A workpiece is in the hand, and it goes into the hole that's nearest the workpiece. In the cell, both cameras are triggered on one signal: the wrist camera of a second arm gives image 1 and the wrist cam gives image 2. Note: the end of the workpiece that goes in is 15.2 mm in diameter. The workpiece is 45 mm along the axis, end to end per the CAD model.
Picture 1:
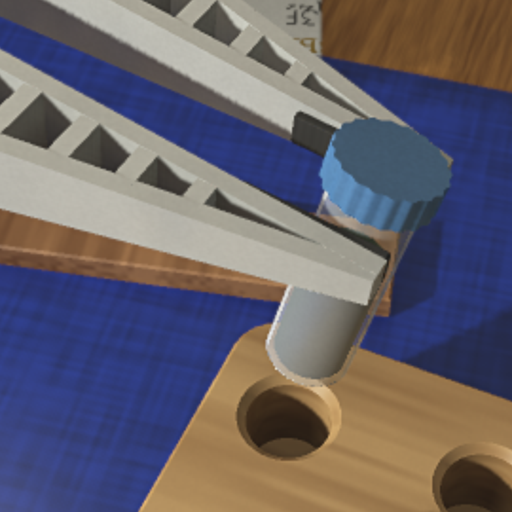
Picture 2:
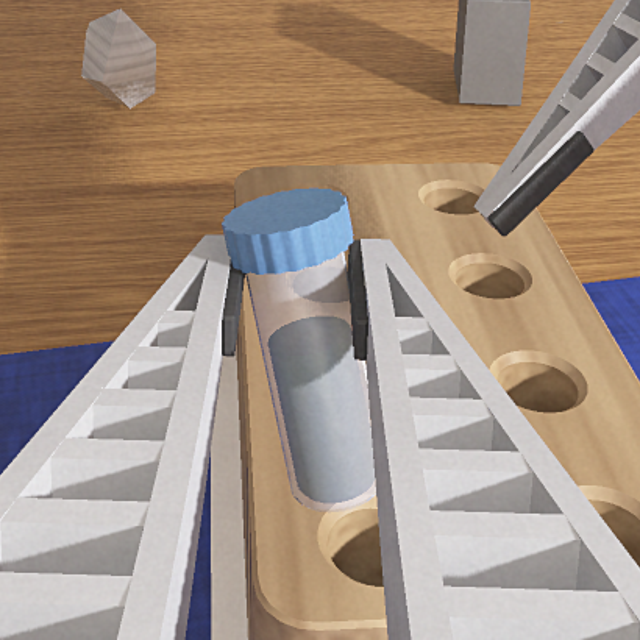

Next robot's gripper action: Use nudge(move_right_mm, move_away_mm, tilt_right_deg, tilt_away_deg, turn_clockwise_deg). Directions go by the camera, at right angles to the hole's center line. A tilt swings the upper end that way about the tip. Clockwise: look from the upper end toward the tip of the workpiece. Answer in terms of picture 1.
nudge(-2.7, -5.7, -14, -7, 0)
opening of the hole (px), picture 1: (289, 415)
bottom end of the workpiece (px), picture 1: (306, 356)
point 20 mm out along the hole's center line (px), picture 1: (291, 349)
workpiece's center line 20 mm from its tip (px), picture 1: (340, 277)
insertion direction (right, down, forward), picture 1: [-0.06, 0.59, 0.81]
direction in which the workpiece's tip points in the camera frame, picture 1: [-0.30, 0.65, 0.70]
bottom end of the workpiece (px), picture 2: (339, 484)
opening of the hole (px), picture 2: (376, 537)
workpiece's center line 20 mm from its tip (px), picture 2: (315, 366)
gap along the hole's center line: 10.4 mm
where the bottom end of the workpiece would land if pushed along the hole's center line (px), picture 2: (337, 537)
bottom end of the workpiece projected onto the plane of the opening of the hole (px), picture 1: (304, 390)
